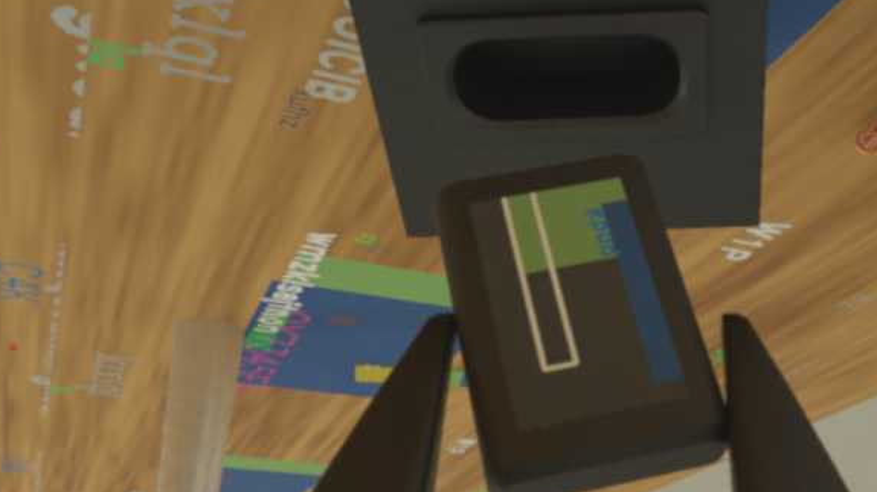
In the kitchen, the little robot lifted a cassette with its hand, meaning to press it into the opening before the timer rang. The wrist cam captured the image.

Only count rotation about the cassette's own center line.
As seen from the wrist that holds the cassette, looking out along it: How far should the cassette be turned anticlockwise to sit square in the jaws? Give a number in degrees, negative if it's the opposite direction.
1
